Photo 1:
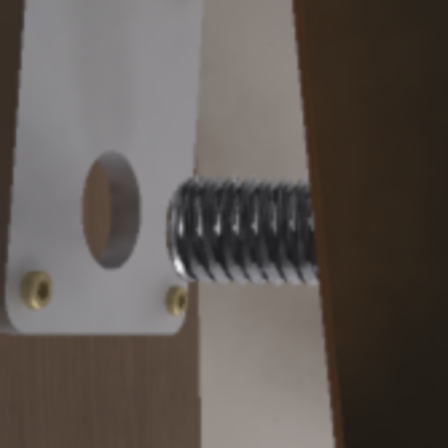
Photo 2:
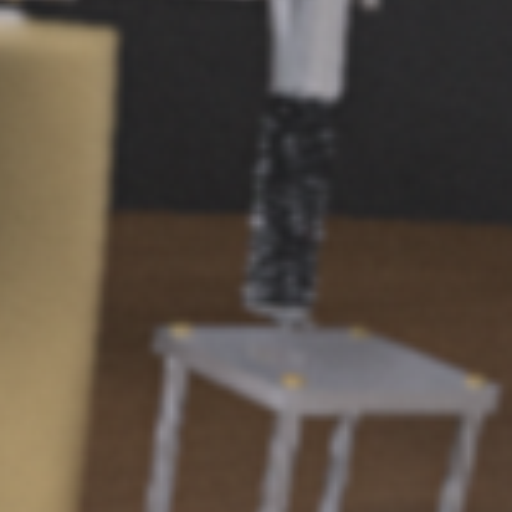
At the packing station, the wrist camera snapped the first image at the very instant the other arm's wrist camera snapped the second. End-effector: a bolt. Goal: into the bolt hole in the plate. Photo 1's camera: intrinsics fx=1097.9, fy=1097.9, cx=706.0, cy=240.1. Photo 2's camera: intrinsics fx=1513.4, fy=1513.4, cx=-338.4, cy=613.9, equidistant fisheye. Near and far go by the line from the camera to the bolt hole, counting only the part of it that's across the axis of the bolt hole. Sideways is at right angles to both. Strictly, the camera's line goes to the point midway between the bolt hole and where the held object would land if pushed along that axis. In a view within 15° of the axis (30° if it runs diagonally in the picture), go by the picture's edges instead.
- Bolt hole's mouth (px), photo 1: [113, 210]
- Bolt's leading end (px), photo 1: [188, 228]
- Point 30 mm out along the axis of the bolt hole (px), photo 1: [322, 214]
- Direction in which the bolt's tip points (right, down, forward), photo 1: [-1.00, -0.02, -0.04]
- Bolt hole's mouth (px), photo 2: [278, 356]
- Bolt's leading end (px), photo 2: [277, 308]
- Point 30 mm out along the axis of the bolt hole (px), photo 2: [297, 217]
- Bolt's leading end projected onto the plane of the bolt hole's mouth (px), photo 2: [270, 357]
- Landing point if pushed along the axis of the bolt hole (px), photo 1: [113, 227]

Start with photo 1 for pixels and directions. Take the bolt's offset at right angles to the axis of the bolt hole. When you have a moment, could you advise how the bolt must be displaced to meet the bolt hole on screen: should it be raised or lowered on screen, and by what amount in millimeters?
Raised, 2.5 mm
